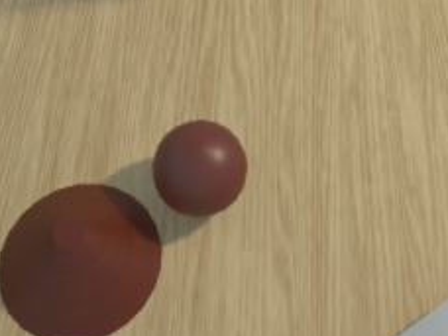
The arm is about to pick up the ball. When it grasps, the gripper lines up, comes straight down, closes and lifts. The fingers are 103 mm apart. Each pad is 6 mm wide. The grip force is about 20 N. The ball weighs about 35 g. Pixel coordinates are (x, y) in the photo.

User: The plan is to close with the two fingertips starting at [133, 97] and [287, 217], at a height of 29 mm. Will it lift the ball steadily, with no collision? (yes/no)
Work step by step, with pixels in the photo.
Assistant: Way in: clear.
The fingers overlap it by 19 mm from their tips.
Width at the pads: 45 mm
Once gripped, the pads press on it about 15° from head-on.
Weight: about 35 g
Center of mass: [200, 168], 6 mm horizontally from the middle of where it's gripped
The pads can hold that.
Answer: yes
